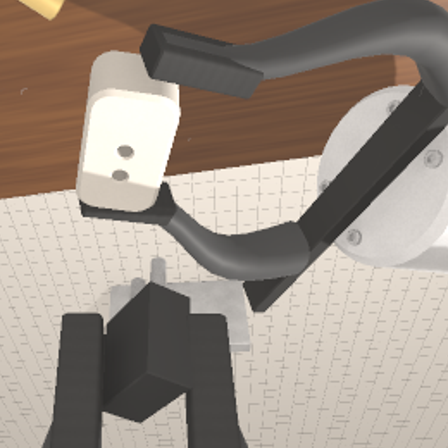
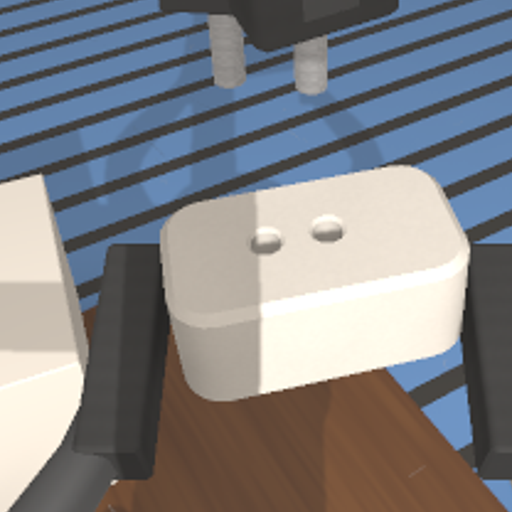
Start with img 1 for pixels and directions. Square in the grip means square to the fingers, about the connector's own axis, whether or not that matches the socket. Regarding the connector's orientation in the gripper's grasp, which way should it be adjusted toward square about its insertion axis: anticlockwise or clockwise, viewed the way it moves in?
Anticlockwise
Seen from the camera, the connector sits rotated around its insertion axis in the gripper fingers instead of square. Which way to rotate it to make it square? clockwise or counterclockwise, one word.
counterclockwise
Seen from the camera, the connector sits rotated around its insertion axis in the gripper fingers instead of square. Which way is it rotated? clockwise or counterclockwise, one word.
clockwise
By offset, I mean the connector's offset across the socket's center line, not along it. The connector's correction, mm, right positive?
-6.6 mm
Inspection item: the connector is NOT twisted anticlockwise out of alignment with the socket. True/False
True
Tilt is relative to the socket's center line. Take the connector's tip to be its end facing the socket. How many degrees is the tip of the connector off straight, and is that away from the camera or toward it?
3°, away from the camera
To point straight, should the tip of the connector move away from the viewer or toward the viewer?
toward
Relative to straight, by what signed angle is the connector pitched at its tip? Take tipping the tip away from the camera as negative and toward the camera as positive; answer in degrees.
-3°
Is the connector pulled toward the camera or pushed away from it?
pushed
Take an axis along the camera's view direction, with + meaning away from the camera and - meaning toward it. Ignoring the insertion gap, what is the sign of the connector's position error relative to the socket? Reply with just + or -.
+
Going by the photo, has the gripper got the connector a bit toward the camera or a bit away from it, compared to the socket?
A bit away from the camera, 3.3 mm.
